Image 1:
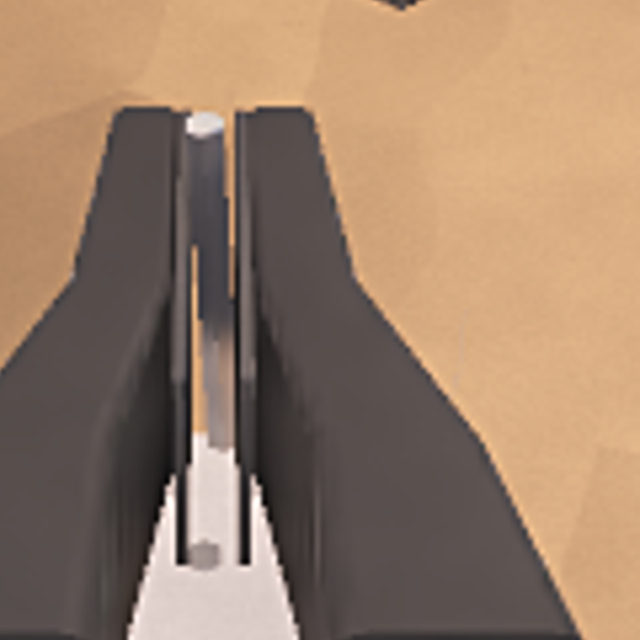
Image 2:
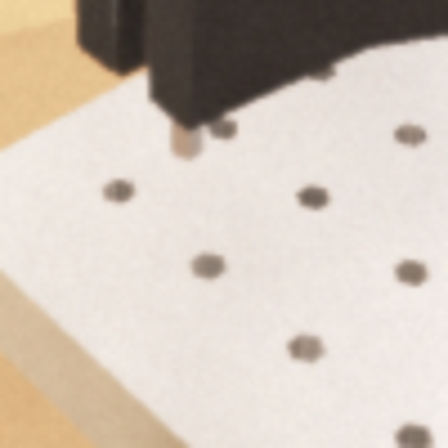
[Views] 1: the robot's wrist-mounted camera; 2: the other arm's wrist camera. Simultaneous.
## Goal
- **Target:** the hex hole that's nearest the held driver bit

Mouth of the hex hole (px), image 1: [204, 556]
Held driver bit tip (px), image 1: [224, 441]
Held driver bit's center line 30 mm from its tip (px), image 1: [205, 139]
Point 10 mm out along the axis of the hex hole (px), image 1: [201, 480]
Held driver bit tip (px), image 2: [186, 149]
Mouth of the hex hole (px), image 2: [208, 266]
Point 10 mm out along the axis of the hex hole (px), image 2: [208, 189]
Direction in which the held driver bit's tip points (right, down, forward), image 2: [-0.02, 0.72, 0.69]
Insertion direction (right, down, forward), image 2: [-0.03, 0.75, 0.66]
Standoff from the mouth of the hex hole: 0.0139 m
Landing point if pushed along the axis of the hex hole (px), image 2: [187, 258]
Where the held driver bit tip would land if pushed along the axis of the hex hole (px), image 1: [227, 548]
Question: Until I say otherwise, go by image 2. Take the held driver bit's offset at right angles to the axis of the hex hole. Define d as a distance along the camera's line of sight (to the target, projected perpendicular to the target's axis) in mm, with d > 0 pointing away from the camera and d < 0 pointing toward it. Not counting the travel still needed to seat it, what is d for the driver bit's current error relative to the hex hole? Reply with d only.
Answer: 1.0
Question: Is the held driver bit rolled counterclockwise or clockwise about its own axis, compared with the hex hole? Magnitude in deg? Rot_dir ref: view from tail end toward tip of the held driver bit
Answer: Can't tell exactly from this view: somewhere between 14° clockwise and 25° counterclockwise. A closer look or another angle would help.
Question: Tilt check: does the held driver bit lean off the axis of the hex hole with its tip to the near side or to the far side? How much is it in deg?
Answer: Can't tell exactly from this view: probably between 27° to the near side and 19° to the far side. A closer look or another angle would help.
